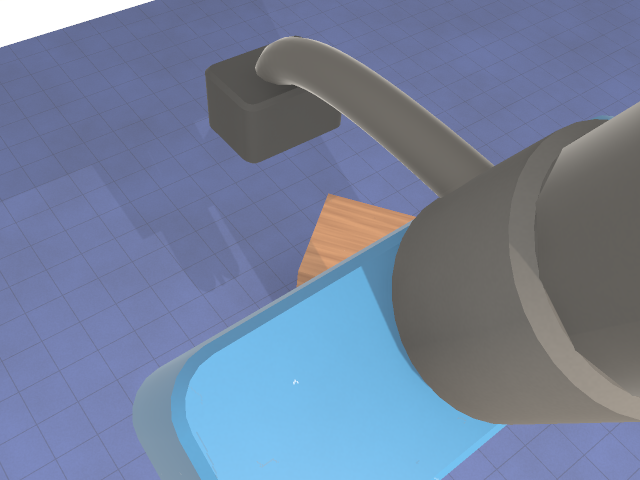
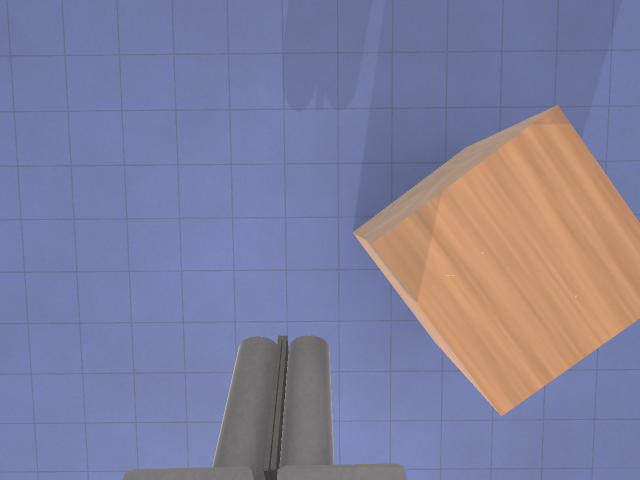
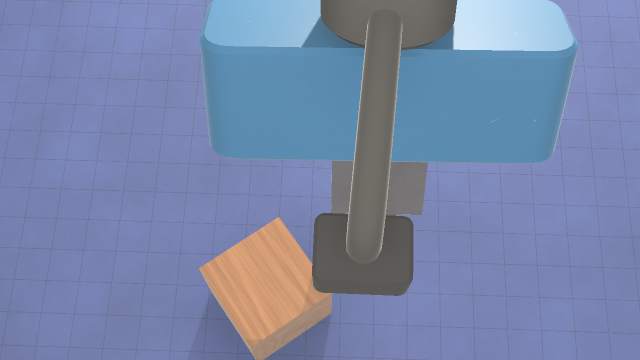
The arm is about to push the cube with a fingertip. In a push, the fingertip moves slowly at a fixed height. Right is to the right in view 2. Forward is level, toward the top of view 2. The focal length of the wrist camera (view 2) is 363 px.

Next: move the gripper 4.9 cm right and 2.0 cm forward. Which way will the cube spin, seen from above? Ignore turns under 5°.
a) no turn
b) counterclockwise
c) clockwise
a

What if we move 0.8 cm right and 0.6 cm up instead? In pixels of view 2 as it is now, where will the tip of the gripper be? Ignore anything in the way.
(315, 367)

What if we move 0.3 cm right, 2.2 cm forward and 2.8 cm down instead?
(302, 255)

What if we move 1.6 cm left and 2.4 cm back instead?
(224, 446)

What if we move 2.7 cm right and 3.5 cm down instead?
(370, 316)
